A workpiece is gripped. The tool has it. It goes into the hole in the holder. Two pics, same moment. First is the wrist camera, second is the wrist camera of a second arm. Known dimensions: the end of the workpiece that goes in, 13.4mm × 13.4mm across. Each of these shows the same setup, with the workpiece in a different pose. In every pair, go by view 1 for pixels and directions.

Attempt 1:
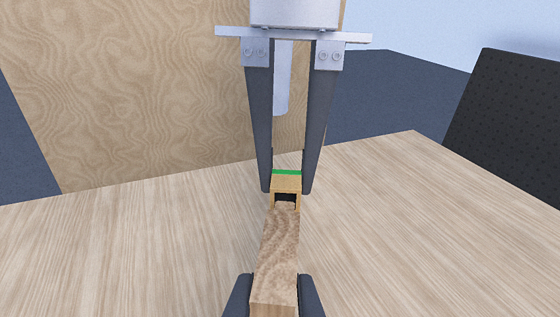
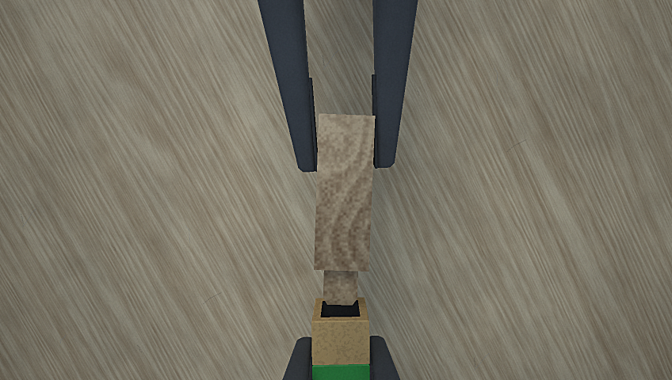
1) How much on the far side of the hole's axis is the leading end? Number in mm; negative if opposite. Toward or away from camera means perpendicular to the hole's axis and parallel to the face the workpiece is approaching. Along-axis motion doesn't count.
+2.6
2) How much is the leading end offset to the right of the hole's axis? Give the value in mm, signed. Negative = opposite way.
+0.2
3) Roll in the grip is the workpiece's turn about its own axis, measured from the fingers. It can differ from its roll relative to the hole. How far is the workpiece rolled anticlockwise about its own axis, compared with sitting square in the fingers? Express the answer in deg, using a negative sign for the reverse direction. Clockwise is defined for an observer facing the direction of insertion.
0
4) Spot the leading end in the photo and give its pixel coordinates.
(285, 206)

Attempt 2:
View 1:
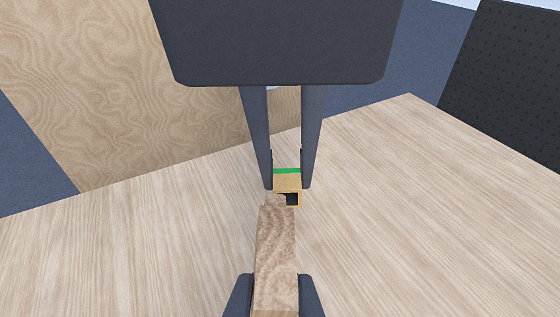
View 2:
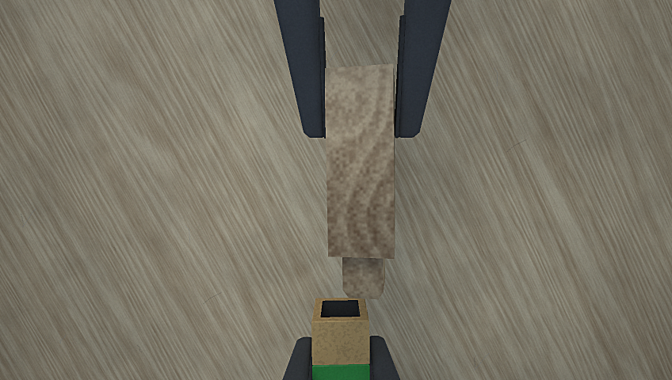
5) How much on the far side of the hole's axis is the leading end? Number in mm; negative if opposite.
-17.3
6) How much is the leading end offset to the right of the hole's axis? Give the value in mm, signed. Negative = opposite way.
-9.4
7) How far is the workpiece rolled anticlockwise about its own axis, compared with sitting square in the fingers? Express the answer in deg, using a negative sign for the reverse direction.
-7
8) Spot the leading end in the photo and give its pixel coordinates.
(274, 198)
